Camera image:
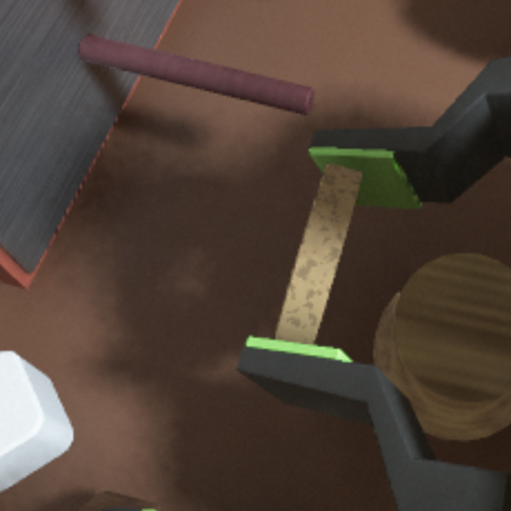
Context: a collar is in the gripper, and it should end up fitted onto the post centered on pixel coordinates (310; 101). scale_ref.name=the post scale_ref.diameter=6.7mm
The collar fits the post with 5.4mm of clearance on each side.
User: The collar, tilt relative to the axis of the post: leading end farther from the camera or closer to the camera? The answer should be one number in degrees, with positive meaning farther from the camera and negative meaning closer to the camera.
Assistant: -8.1
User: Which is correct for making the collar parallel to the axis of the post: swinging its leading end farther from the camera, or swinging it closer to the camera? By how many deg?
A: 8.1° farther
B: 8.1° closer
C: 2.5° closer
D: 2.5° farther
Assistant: A
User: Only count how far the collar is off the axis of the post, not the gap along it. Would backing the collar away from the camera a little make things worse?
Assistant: No
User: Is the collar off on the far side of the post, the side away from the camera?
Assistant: No
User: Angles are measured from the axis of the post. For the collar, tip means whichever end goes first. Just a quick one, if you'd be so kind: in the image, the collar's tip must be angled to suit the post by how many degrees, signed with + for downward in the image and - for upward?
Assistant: +1.9°
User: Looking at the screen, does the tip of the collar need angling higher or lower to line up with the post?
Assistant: Lower
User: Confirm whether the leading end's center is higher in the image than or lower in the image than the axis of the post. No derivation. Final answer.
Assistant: lower
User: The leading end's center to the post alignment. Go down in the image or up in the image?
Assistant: up
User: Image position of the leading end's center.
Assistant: (300,255)
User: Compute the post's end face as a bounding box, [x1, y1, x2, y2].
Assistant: [306, 89, 314, 113]
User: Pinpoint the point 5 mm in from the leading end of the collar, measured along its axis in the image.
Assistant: (323,261)
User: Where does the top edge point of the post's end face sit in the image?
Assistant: (313,89)
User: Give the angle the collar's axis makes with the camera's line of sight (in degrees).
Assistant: 88.5°
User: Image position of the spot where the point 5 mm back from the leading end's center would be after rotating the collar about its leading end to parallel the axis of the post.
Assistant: (323,261)
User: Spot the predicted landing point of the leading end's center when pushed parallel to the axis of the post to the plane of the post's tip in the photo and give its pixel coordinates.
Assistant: (257,244)
